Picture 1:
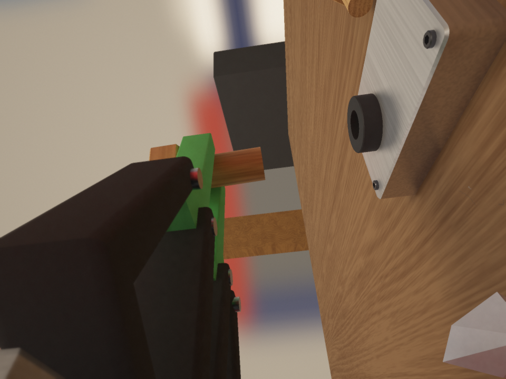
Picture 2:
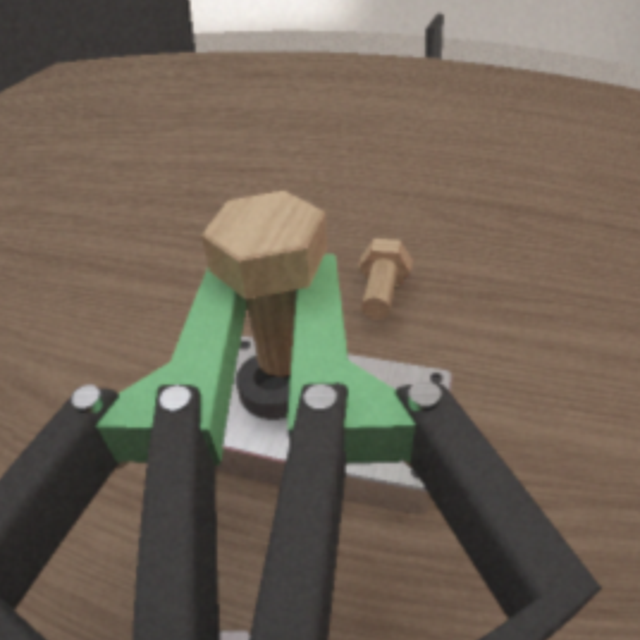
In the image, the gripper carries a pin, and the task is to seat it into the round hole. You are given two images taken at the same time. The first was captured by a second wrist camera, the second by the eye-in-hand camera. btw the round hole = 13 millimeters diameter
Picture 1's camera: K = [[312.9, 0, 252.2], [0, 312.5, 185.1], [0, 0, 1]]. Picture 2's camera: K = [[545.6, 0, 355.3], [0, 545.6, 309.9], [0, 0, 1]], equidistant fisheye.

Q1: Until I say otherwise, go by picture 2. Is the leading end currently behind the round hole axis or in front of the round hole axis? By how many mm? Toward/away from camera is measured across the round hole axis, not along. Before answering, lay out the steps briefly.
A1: Picture 2: leading end at [282, 356], round hole at [272, 375]
Picture 1: leading end at [262, 163], round hole at [354, 125]
Let g be the gap along the axis, d the offset away from picture 2's camera, and s the offset to the right in picture 2
s ≈ 3.5 mm
In picture 2 it looks 4.0 mm out along the axis: 0.69 g + 0.73 d - 0.01 s = 4.0
In picture 1 it looks 31.3 mm out along the axis: 0.96 g + 0.25 d - 0.1 s = 31.3
Solving: g = 41.8 mm, d = -34.0 mm
So: in front, 34.0 mm
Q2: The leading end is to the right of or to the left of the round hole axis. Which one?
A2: right
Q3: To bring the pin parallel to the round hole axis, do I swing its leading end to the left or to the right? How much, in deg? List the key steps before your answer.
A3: Leading end at [282, 356]
30 mm back along its center line: [267, 250]
If it were straight, that would be at [268, 247]
The difference has a component of 1.4 px to the left
At about 5.16 px/mm, that's 1.4 / 5.16 = 0.3 mm
Its back end leans asin(0.3 / 30) = 1° that way, so its leading end points to the right
So: left, 1 degree
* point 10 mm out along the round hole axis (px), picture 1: [331, 128]
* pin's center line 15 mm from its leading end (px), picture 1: [220, 170]
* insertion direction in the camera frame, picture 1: [0.99, -0.12, -0.06]
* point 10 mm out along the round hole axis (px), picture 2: [269, 353]
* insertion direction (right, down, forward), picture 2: [0.01, 0.76, 0.65]
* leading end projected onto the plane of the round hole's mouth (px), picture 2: [298, 458]
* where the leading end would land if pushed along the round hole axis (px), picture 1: [383, 148]
